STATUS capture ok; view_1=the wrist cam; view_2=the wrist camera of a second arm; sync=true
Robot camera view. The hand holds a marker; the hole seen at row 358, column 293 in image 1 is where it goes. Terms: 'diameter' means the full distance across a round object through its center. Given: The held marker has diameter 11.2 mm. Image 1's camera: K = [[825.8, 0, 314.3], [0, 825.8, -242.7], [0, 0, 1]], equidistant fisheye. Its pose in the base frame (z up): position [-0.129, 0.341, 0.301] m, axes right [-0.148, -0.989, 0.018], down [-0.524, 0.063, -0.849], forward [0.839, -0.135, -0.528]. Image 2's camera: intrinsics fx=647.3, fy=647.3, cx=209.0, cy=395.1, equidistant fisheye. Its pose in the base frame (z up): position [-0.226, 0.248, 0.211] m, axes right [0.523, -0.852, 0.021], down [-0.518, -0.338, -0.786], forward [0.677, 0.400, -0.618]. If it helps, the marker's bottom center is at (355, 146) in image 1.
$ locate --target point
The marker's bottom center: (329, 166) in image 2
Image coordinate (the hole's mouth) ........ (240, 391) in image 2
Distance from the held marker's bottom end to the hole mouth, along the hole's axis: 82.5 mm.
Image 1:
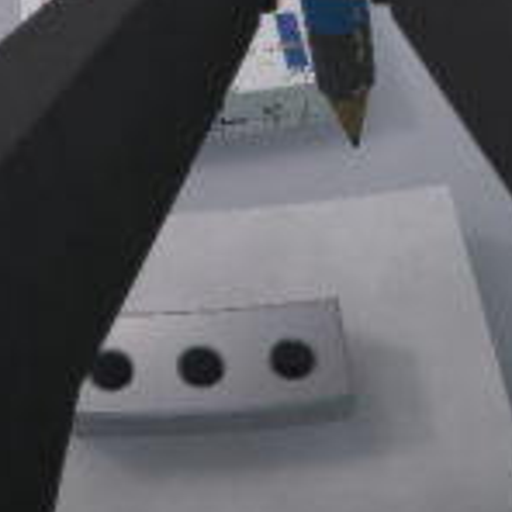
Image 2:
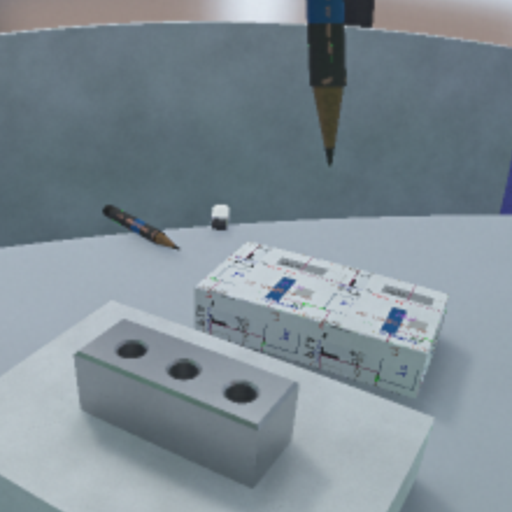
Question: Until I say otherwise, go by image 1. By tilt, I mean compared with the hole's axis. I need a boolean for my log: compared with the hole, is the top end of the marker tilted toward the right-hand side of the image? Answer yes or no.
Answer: no
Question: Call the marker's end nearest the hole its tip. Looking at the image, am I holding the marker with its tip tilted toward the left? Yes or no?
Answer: No
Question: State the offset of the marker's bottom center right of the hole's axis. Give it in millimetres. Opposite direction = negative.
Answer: 11.5
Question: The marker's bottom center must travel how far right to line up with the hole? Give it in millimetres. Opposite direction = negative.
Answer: -11.5
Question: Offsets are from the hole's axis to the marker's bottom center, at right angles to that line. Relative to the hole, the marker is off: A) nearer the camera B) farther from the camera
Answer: B
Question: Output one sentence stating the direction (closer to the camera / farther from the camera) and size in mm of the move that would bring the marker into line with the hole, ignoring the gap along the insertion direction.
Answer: Move it 23.3 mm closer to the camera.
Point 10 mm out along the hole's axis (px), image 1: (292, 348)
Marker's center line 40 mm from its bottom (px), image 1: (338, 28)
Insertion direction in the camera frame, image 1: [-0.02, 0.85, 0.53]
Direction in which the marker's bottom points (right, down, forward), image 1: [0.11, 0.84, 0.52]
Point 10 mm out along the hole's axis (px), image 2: (242, 369)
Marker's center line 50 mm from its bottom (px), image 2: (325, 7)
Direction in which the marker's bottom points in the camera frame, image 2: [0.08, 0.83, 0.55]
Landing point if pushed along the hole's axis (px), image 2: (304, 377)
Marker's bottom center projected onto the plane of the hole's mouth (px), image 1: (339, 287)
